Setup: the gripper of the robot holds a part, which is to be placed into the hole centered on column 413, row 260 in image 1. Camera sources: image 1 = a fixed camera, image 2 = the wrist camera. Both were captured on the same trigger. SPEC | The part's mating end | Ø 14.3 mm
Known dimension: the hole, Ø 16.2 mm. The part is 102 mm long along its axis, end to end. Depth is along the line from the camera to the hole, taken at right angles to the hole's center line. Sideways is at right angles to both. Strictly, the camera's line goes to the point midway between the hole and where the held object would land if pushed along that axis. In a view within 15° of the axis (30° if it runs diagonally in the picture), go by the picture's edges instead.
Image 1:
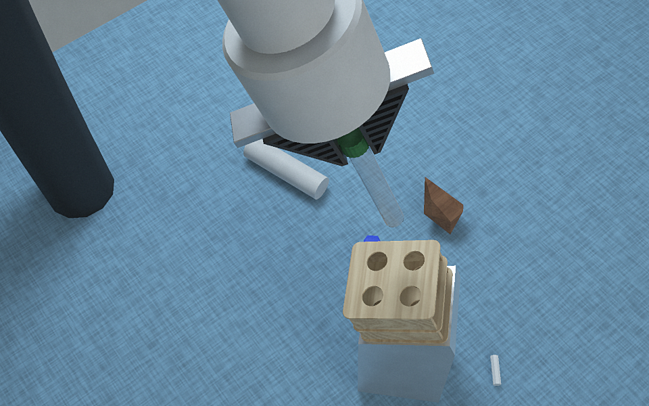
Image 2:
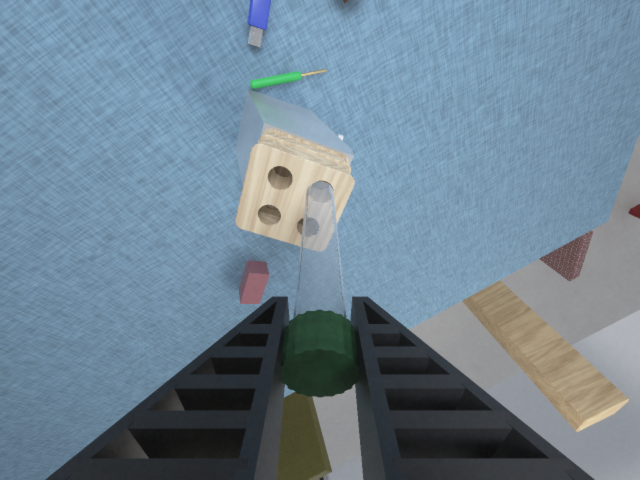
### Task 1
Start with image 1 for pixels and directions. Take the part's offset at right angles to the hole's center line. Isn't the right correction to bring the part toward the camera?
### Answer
Yes
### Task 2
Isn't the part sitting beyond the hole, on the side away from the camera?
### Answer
Yes
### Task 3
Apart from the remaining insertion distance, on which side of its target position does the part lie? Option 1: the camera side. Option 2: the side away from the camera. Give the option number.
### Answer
2
